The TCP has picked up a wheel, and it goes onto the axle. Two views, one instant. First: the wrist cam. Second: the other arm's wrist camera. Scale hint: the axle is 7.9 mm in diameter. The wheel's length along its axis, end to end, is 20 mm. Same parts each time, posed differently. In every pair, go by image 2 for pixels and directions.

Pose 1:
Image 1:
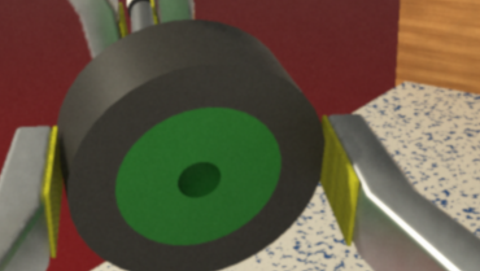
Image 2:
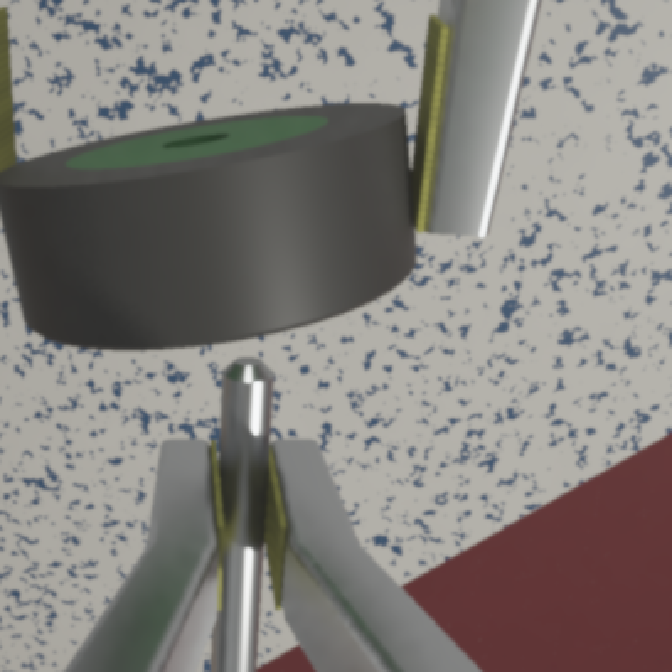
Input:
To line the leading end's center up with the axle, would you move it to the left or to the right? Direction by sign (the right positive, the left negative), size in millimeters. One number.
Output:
+5.0
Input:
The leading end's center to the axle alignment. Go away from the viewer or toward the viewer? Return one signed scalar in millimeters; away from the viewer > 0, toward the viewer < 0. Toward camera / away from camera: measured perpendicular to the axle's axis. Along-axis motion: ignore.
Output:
+5.1
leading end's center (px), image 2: (217, 285)
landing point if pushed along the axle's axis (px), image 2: (214, 371)
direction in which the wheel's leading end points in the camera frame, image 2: [0.16, 0.93, 0.34]

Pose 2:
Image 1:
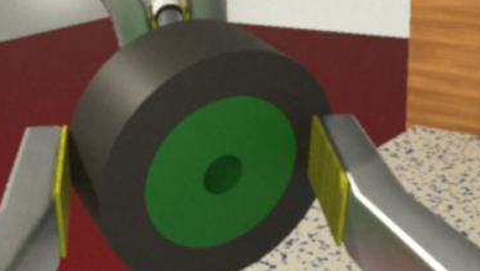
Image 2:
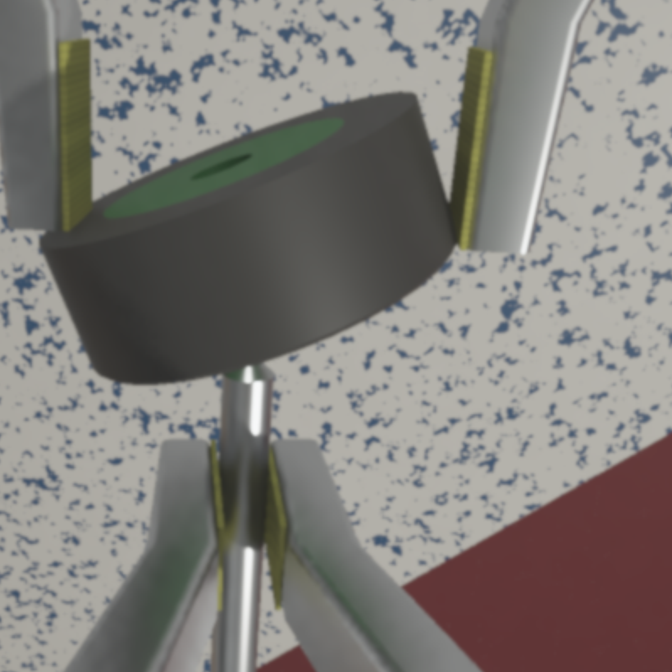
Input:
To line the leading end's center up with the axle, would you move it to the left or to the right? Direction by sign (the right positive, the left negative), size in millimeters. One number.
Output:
-2.5
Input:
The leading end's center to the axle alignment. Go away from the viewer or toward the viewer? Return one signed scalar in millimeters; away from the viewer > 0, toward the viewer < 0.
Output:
+1.0
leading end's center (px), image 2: (268, 298)
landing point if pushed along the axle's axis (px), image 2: (265, 364)
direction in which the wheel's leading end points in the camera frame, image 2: [0.36, 0.88, 0.31]

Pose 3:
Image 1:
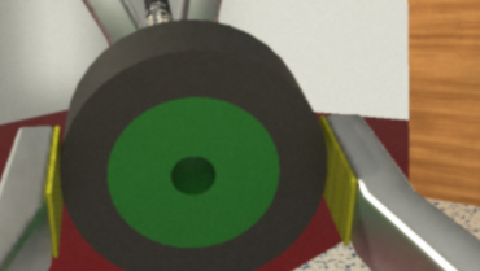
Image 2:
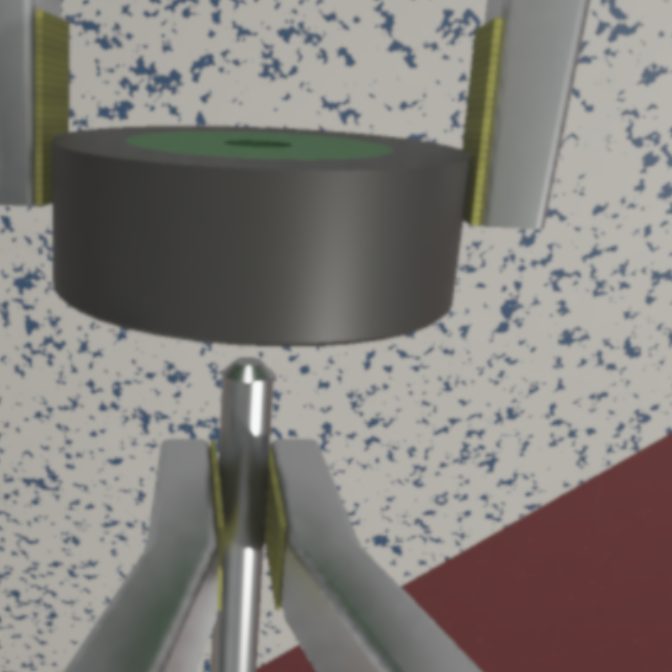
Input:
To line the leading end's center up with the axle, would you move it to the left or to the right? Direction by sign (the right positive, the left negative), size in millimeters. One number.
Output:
+0.4
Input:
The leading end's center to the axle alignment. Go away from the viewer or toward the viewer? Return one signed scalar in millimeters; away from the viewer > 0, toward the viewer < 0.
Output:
+5.5
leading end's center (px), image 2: (249, 290)
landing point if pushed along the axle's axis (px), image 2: (245, 374)
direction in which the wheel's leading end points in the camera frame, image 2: [-0.03, 0.94, 0.34]

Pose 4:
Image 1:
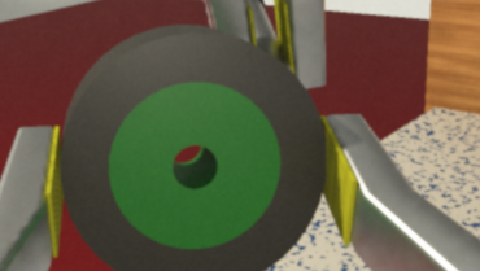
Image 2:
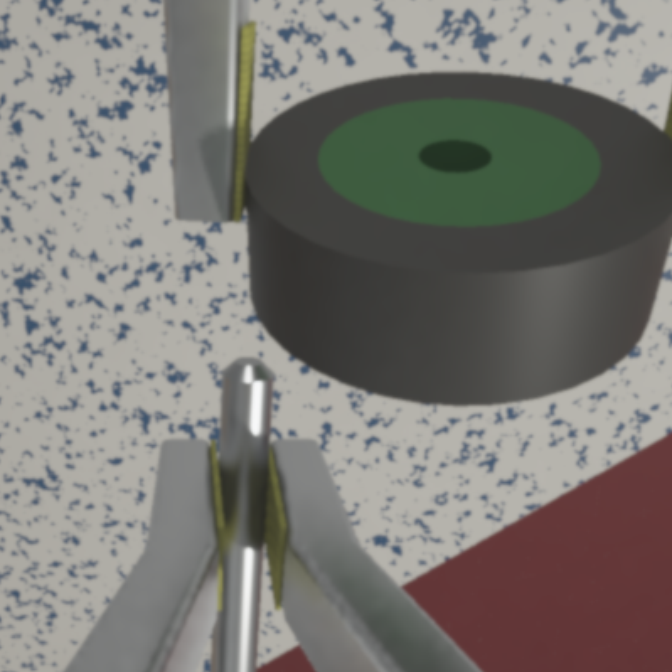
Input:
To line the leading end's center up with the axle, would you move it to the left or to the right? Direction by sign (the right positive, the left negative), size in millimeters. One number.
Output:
-26.8
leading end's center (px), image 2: (441, 284)
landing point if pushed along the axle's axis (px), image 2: (430, 368)
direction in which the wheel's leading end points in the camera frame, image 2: [0.09, 0.77, 0.64]

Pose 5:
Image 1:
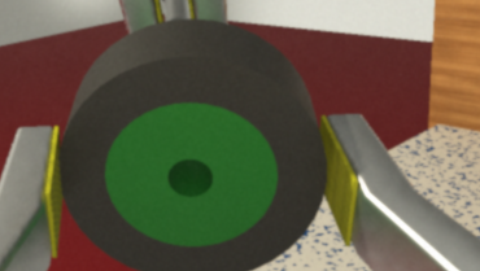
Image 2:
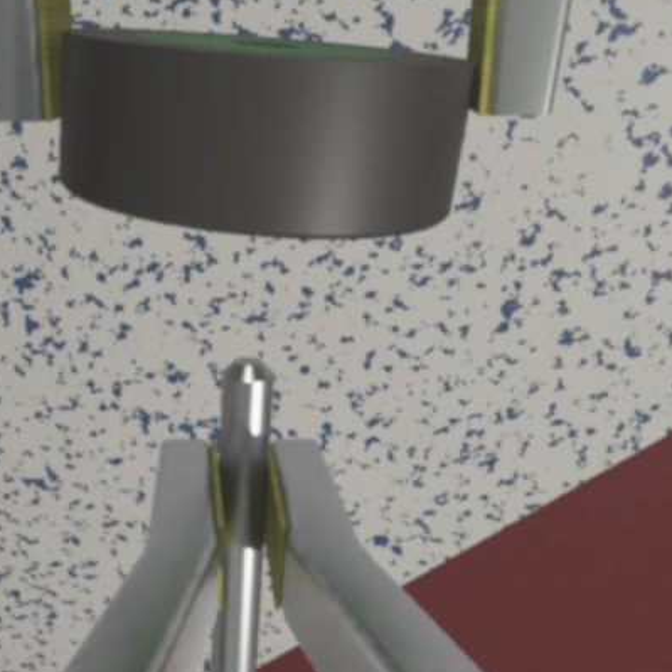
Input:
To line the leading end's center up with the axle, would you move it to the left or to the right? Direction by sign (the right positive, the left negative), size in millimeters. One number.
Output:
+0.8
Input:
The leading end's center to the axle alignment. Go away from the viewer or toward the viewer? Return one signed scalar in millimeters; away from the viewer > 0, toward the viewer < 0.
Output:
-1.7
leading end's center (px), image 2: (251, 193)
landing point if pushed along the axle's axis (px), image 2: (243, 357)
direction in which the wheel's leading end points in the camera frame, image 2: [-0.07, 0.92, 0.38]

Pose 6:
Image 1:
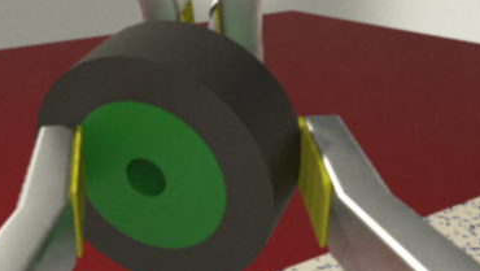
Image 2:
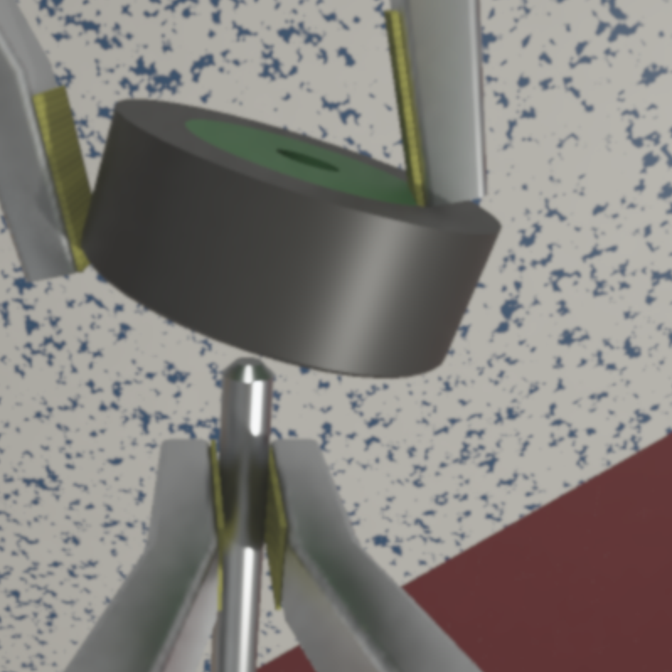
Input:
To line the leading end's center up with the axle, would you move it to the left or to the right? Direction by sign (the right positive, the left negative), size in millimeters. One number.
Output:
-1.5
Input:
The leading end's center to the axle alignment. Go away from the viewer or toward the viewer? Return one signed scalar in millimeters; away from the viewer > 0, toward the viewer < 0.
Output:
+0.1
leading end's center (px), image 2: (262, 293)
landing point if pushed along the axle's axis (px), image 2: (258, 362)
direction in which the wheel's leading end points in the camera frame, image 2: [-0.27, 0.88, 0.38]
